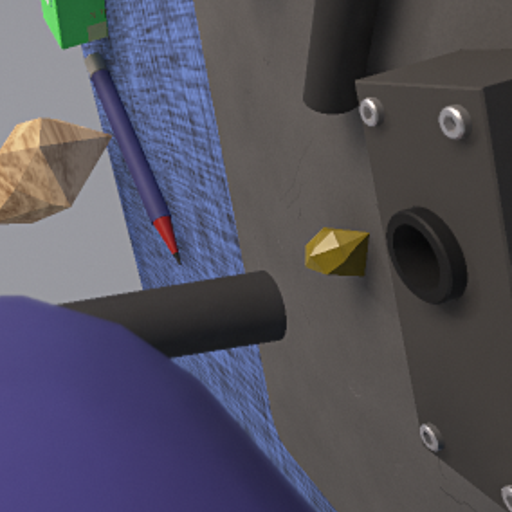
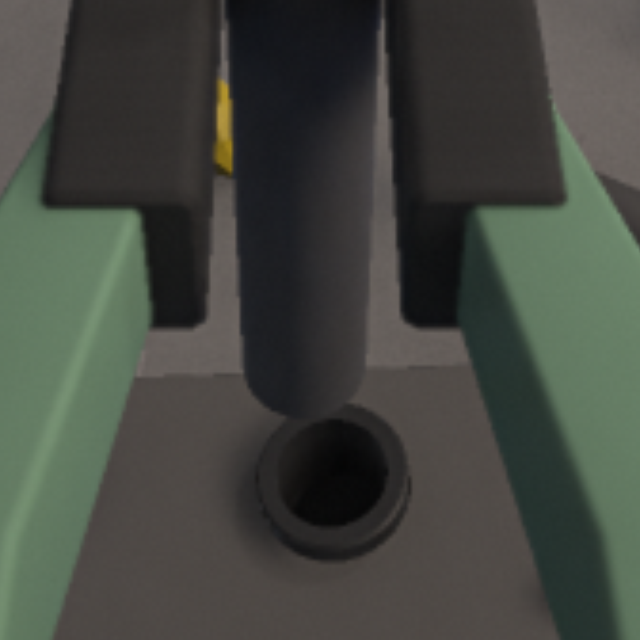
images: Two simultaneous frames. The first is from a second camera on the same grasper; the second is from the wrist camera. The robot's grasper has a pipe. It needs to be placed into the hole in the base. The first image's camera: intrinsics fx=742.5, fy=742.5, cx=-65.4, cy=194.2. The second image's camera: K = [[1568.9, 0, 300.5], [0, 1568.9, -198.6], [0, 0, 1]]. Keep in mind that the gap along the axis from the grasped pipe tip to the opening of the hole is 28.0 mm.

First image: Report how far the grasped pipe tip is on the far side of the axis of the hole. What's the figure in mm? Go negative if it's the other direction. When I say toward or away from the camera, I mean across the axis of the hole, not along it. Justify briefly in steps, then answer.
The first image: tip at [269, 305], hole at [415, 257]
The second image: tip at [304, 361], hole at [331, 471]
Let g be the gap along the axis, d the offset away from the first image's camera, and s the offset downward in the first image
s ≈ 1.1 mm
In the first image it looks 23.4 mm out along the axis: 0.89 g + 0.46 d = 23.4
In the second image it looks 10.5 mm out along the axis: 0.47 g + 0.86 d - 0.19 s = 10.5
Solving: g = 27.7 mm, d = -2.7 mm
So: -2.7
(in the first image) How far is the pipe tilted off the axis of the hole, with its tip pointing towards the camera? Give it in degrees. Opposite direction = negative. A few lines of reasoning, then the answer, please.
Tip at [269, 305]
20 mm back along its center line: [156, 323]
If it were straight, that would be at [159, 336]
The difference has a component of 0.9 px nearer to the camera
At about 1.07 px/mm, that's 0.9 / 1.07 = 0.8 mm
Its tail end leans asin(0.8 / 20) = 2° that way, so its tip points further from the camera
So: -2
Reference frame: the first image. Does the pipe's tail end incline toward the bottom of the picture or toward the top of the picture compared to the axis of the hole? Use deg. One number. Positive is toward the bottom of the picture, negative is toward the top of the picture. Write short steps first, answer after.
Tip at [269, 305]
20 mm back along its center line: [156, 323]
If it were straight, that would be at [159, 336]
The difference has a component of 12.5 px toward the top of the picture
At about 5.85 px/mm, that's 12.5 / 5.85 = 2.1 mm
Its tail end leans asin(2.1 / 20) = 6° that way, so its tip points toward the bottom of the picture
So: -6
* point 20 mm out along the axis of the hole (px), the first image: [305, 288]
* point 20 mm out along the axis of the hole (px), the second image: [311, 375]
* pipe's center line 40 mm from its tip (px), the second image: [303, 97]
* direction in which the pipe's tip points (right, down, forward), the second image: [0.00, 0.78, 0.63]
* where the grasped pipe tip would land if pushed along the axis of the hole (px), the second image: [333, 499]
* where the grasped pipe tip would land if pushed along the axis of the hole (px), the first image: [426, 261]
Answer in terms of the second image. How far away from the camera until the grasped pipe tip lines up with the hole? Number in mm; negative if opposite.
3.1
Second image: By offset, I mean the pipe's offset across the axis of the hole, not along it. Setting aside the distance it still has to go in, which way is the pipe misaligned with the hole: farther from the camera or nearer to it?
Nearer
